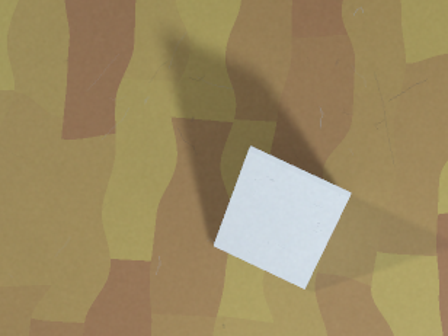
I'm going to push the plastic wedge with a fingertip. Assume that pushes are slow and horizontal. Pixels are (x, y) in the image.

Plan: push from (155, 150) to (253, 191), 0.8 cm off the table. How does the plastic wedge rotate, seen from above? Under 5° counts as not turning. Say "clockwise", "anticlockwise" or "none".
none
